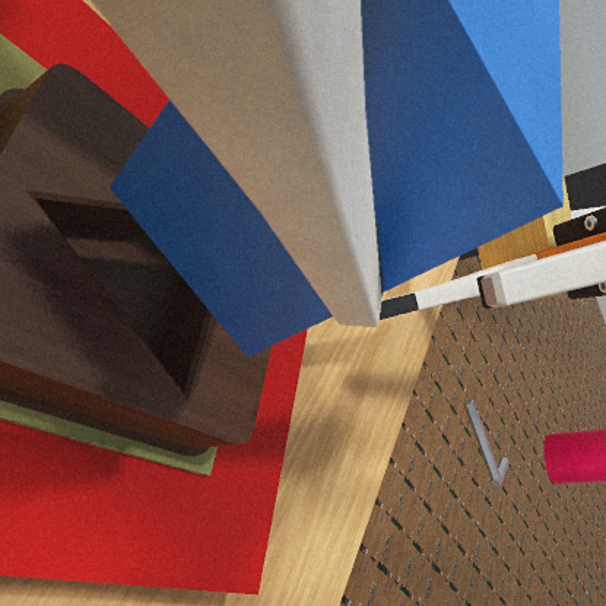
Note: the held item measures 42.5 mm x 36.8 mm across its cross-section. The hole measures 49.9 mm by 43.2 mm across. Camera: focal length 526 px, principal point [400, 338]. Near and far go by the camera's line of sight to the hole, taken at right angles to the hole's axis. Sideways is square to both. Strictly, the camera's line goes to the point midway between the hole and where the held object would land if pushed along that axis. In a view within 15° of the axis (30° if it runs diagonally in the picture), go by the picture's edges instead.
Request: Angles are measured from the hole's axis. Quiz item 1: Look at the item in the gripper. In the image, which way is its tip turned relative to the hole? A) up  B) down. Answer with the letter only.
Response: B
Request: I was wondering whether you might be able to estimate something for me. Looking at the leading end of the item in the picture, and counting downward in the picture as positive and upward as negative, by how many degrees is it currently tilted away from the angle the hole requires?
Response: +10.5°
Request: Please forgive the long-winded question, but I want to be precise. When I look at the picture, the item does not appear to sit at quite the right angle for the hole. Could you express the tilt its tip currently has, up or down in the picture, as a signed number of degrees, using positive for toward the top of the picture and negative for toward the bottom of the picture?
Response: -10.5°
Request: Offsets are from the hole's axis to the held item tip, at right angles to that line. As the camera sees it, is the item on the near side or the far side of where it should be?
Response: the far side
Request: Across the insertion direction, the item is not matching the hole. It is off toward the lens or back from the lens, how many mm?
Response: Back from the lens, 2 mm.
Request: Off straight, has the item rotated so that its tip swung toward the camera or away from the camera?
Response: Away from the camera
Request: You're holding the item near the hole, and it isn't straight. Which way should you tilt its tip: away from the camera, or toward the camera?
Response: toward
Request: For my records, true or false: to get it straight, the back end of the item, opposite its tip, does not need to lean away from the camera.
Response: False
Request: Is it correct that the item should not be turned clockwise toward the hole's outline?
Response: Yes
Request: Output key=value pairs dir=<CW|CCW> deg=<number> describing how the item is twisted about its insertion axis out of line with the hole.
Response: dir=CW deg=2.6
